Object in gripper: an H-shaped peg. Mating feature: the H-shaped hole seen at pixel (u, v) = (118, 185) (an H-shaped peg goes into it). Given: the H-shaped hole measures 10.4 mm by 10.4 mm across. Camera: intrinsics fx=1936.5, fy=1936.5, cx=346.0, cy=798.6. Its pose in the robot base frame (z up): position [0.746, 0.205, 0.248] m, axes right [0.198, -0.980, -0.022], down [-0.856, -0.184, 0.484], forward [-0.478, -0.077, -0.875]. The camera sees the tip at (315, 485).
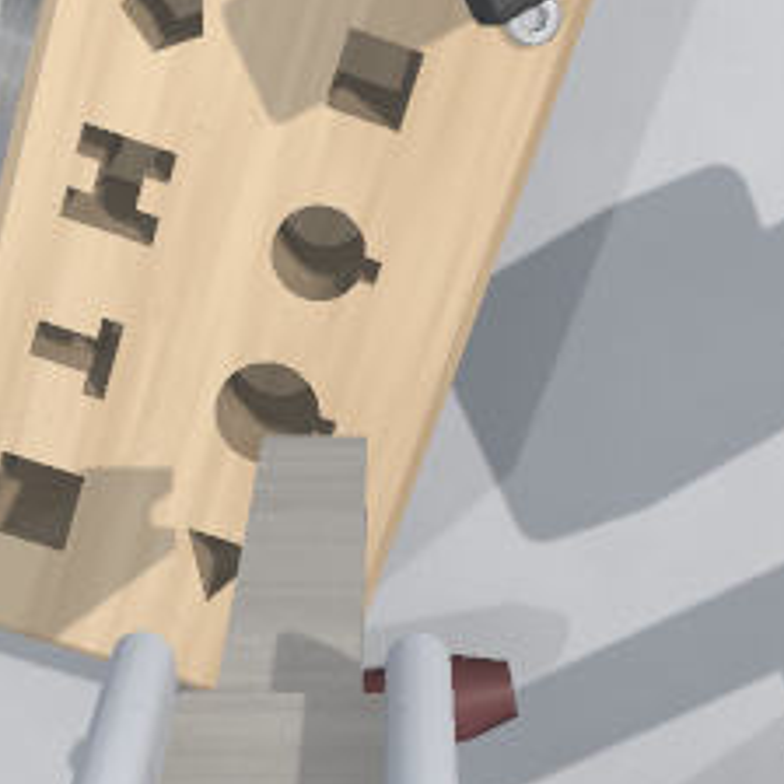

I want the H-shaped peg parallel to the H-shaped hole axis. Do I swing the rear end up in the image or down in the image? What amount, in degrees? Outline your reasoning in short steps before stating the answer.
Tip at (315, 485)
50 mm back along its center line: (290, 723)
If it were straight, that would be at (290, 723)
The difference has a component of 0.0 px down in the image
At about 12.41 px/mm, that's 0.0 / 12.41 = 0.0 mm
Its rear end leans asin(0.0 / 50) = 0° that way
So: 0°
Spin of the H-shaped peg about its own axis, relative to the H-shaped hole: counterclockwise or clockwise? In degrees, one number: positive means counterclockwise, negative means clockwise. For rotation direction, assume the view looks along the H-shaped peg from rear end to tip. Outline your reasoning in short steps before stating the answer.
Across its tip, its midline runs from (264, 485) to (367, 486)
Matched to the H-shaped hole, that would run from (266, 470) to (364, 501)
So it's rolled about 19° counterclockwise
So: 19
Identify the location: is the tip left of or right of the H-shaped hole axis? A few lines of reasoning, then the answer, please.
Tip at (315, 485), H-shaped hole at (118, 185)
Gap along the axis ≈ 40.4 mm
Pushed straight in, it lands at (328, 363)
Its miss has a component of 204.9 px right
Scale that way ≈ 9.03 px/mm
Offset = 204.9 / 9.03 = 22.7 mm
So: Right
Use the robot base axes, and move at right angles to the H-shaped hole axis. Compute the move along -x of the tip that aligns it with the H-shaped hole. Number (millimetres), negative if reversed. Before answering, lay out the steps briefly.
Move right ≈ -22.7 mm, along [0.20, -0.98, 0.00]
Move down in the image ≈ -19.4 mm, along [-0.98, -0.20, 0.00]
x: -22.7 × 0.2 + -19.4 × -0.98 = 14.5 mm
So: -14.5
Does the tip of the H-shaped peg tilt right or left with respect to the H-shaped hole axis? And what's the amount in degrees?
0°
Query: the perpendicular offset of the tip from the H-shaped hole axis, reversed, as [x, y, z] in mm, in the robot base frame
[14.5, 26.1, 0.0]
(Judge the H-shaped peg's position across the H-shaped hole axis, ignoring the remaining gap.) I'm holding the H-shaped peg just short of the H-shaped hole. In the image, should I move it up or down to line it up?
up
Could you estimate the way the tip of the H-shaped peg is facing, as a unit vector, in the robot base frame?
[0.00, 0.00, -1.00]
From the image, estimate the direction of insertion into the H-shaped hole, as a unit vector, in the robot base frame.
[0.00, 0.00, -1.00]
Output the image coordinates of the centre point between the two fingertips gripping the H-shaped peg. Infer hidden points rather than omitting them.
(284, 783)
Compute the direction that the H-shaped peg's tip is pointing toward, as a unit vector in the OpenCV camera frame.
[0.02, -0.48, 0.87]
